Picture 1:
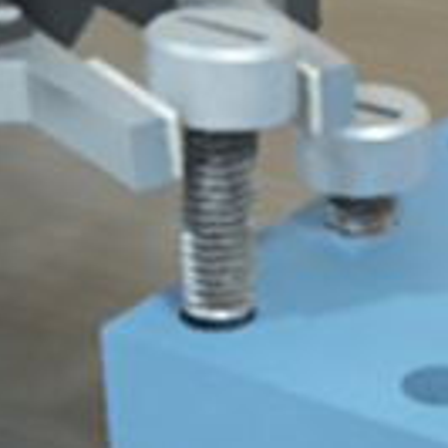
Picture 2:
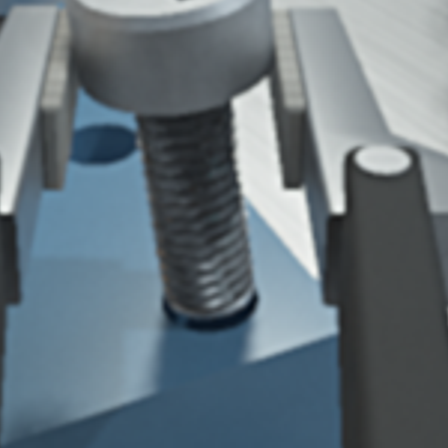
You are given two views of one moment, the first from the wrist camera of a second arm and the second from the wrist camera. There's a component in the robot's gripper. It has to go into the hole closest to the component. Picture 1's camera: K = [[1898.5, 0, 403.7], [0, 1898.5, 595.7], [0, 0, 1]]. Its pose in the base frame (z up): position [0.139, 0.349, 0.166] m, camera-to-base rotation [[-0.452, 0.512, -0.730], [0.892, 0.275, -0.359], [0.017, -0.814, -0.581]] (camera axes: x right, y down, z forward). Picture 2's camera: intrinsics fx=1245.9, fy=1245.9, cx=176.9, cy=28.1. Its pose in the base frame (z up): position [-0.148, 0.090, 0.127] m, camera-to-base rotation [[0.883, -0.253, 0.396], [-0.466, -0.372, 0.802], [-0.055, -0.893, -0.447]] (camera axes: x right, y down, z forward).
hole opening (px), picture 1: (217, 314)
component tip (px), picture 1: (217, 304)
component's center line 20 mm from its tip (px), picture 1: (219, 184)
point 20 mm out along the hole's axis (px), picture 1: (212, 196)
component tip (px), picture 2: (209, 289)
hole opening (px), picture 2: (209, 300)
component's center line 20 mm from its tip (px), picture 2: (190, 155)
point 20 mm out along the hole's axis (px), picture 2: (202, 166)
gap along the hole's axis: 1.7 mm
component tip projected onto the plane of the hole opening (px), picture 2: (210, 300)
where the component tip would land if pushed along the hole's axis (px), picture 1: (217, 314)

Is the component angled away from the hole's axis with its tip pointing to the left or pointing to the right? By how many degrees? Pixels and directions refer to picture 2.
4° right

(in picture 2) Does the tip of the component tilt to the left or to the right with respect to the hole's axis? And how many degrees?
4° right

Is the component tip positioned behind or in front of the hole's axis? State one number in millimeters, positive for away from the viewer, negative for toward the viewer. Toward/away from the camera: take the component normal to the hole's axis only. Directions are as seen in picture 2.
0.0
